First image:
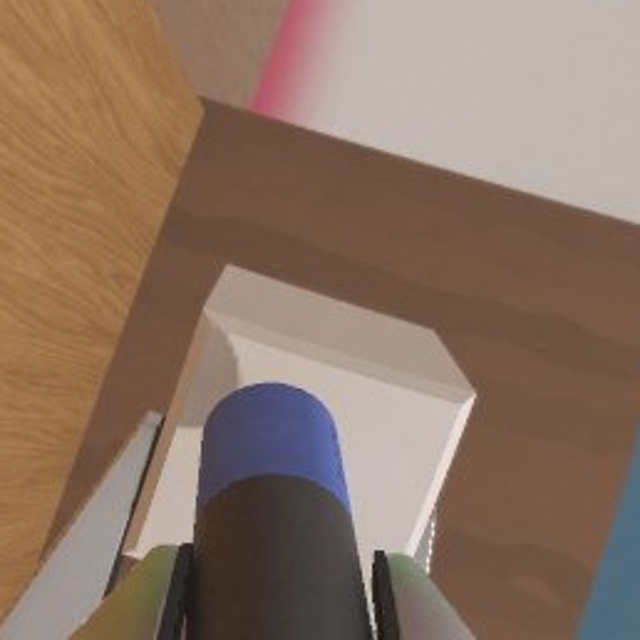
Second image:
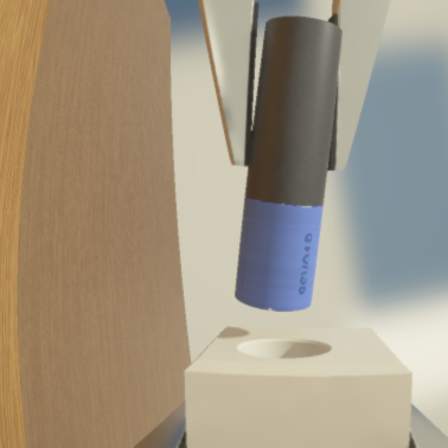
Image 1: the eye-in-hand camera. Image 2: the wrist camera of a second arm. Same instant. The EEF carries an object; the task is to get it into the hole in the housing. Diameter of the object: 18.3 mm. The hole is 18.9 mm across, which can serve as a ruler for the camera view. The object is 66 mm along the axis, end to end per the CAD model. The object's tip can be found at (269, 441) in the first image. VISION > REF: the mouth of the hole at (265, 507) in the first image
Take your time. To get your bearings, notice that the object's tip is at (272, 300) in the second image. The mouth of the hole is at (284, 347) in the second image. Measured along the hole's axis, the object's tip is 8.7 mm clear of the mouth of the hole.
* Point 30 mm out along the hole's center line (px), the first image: (256, 596)
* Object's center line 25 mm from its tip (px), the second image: (284, 196)
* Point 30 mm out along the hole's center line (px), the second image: (285, 207)
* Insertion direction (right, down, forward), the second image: [-0.01, 0.99, -0.17]
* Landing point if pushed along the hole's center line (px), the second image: (272, 335)
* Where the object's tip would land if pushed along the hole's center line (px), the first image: (271, 423)

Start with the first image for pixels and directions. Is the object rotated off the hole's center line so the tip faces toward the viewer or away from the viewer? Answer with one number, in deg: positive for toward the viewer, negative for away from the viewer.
11

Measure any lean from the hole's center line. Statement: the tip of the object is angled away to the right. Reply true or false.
false

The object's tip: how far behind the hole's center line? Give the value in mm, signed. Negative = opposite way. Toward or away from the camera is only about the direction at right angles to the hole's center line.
-13

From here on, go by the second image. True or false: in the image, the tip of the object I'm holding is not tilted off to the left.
False

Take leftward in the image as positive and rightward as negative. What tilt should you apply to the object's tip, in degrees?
-6°

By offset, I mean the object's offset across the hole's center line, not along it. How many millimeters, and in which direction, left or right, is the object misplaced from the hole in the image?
3 mm, left

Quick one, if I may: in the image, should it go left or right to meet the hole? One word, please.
right
